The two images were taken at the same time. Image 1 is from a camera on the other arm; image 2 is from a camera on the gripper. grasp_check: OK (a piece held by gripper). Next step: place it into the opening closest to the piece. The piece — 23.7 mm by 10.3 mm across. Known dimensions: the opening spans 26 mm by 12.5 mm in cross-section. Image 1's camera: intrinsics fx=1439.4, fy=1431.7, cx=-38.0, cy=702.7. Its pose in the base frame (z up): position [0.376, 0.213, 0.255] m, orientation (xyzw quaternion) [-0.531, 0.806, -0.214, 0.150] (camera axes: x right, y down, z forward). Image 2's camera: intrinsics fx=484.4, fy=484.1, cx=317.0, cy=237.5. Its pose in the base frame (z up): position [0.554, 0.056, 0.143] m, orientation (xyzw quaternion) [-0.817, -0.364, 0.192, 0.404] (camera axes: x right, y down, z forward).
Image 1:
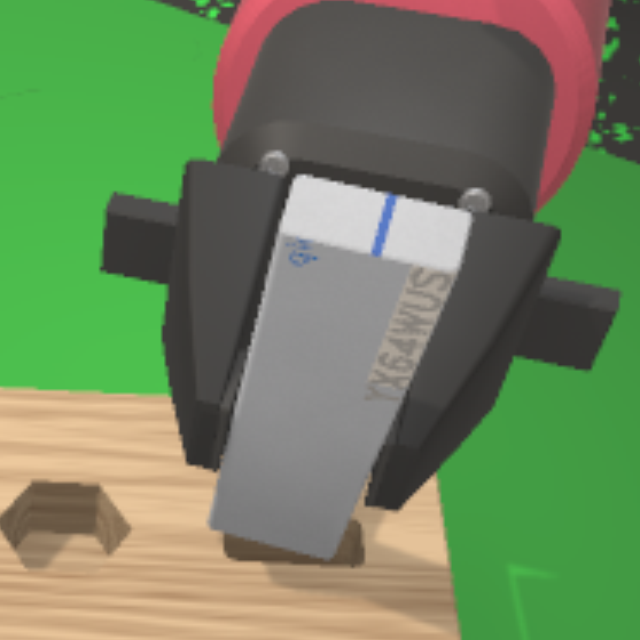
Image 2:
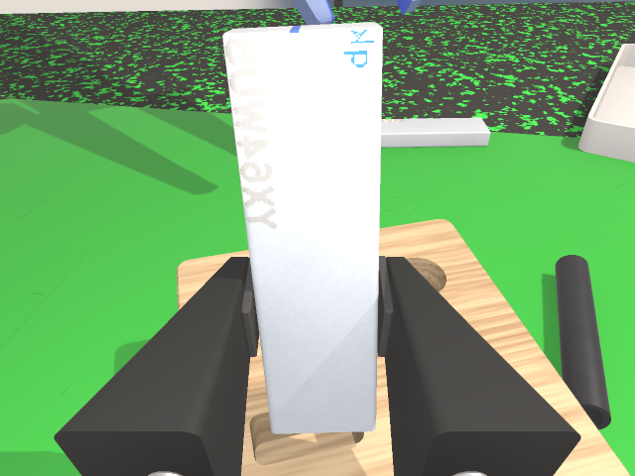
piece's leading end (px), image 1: (274, 521)
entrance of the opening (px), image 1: (293, 538)
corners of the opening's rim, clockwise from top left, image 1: (222, 510), (361, 517), (366, 568), (223, 560)
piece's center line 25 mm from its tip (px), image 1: (298, 451)
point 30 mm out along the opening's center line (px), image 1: (325, 421)
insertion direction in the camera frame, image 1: [0.01, 0.57, 0.82]
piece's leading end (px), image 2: (323, 415)
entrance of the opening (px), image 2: (306, 428)
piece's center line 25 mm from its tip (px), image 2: (318, 329)
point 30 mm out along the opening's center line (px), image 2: (304, 353)
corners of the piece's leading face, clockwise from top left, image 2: (274, 400), (372, 397), (376, 432), (270, 435)
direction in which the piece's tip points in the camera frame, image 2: [0.04, 0.89, 0.46]
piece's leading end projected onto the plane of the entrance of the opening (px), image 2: (323, 424)
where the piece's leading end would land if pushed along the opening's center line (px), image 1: (271, 537)

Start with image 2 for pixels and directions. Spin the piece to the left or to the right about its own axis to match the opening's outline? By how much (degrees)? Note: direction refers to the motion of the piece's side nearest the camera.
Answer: 14° right

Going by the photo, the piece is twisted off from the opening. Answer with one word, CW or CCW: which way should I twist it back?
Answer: CCW

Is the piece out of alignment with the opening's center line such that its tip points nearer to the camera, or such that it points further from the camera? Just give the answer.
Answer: nearer

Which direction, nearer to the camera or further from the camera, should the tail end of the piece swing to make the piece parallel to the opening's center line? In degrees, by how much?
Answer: 14° nearer

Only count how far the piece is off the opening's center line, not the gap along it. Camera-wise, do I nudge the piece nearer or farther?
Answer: nearer

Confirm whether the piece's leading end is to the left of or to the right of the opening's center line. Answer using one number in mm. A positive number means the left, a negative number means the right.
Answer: -4.0

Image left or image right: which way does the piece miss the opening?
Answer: Image right

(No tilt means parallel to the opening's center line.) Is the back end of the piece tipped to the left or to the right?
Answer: left

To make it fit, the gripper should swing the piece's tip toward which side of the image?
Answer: Left
